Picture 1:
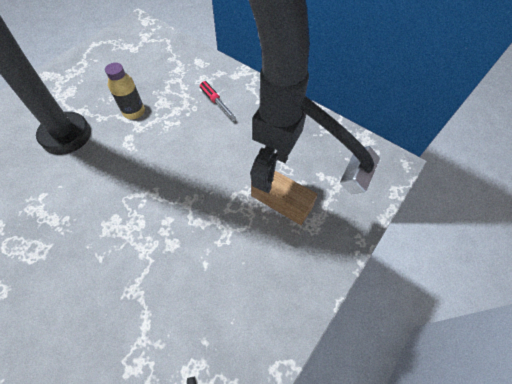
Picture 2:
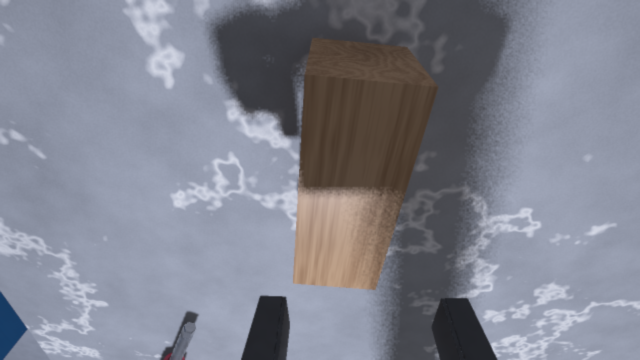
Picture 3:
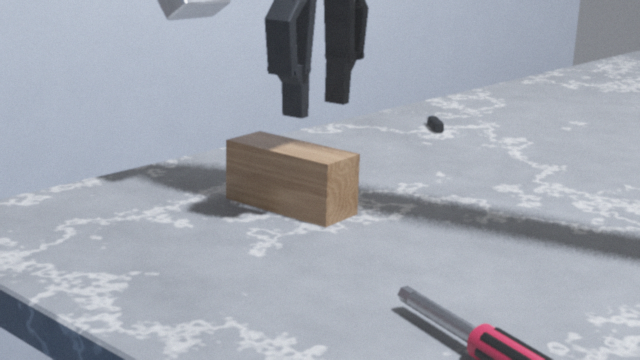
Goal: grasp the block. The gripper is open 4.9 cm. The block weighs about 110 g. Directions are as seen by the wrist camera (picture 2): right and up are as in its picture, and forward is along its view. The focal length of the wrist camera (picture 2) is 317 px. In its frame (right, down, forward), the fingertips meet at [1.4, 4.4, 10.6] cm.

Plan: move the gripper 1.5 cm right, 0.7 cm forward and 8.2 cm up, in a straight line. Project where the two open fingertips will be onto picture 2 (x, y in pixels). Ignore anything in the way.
[331, 73] and [469, 71]

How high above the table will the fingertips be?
2.4 cm

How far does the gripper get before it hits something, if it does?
About 4.8 cm
